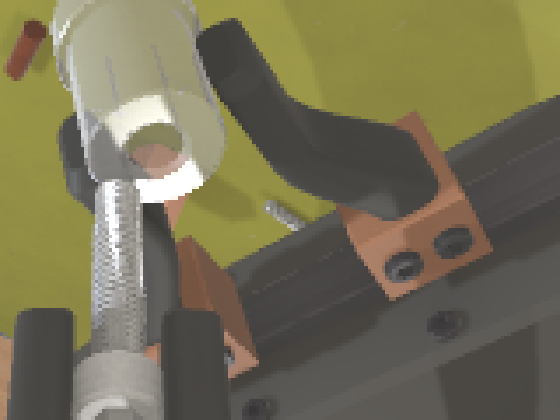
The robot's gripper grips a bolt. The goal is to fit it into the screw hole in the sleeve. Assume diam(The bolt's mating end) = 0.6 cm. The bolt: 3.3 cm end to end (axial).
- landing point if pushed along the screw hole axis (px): (117, 191)
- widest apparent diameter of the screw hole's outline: 58 px
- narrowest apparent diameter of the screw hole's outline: 44 px

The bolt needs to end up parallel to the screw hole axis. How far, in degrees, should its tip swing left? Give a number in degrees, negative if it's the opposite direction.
8

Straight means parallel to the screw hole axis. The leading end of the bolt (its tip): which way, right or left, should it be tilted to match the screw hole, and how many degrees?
Left, 8°
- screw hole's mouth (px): (156, 151)
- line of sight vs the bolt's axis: 43°
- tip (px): (117, 195)

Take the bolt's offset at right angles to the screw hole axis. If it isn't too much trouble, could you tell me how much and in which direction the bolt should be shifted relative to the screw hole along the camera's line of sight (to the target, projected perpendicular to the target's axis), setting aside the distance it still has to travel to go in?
4.9 mm toward the camera

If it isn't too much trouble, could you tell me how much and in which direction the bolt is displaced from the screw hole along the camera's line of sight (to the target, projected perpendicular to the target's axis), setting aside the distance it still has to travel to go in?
4.9 mm away from the camera
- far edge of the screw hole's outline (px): (161, 172)
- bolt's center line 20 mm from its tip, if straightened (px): (143, 317)
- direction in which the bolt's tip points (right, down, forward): [0.00, -0.75, 0.66]
